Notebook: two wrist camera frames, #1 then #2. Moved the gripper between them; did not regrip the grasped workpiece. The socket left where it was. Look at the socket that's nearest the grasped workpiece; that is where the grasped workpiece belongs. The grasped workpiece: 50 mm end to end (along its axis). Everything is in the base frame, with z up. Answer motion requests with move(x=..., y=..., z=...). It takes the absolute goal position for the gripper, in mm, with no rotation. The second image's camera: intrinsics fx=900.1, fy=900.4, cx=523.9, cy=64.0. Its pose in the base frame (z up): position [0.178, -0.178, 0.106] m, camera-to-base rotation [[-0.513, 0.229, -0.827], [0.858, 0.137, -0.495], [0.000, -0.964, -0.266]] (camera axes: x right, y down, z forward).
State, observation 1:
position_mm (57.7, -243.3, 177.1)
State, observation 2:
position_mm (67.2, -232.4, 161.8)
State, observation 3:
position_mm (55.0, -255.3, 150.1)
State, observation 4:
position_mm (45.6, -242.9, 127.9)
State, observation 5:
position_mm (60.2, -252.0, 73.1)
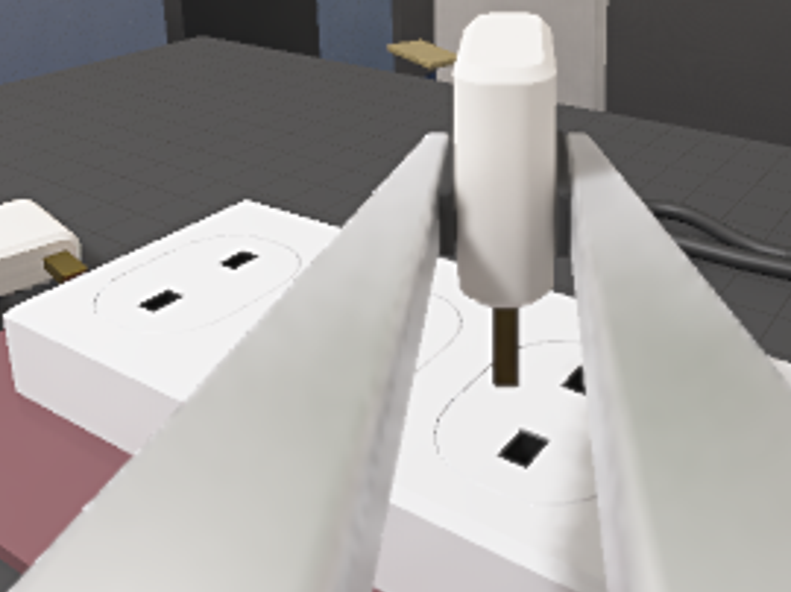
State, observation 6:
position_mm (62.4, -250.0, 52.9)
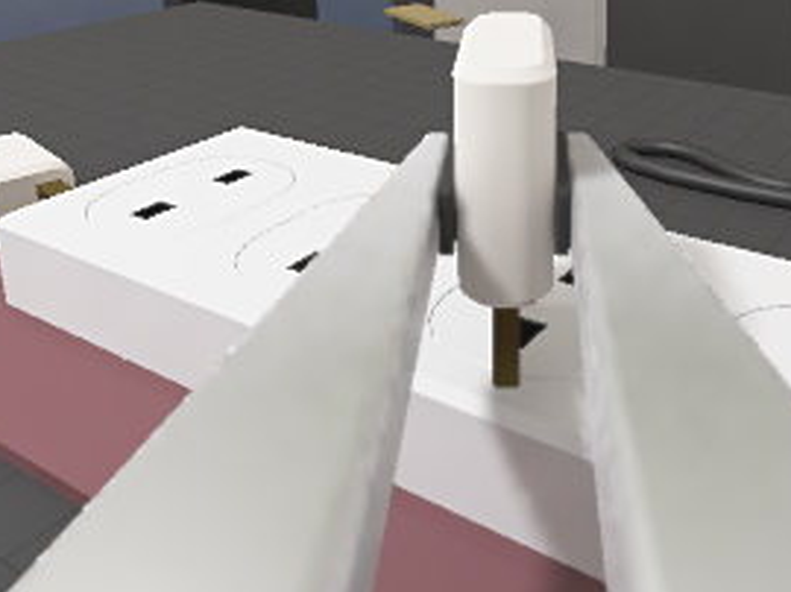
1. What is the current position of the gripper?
(62.4, -250.0, 52.9)

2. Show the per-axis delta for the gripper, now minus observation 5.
(2.2, 2.0, -20.2)
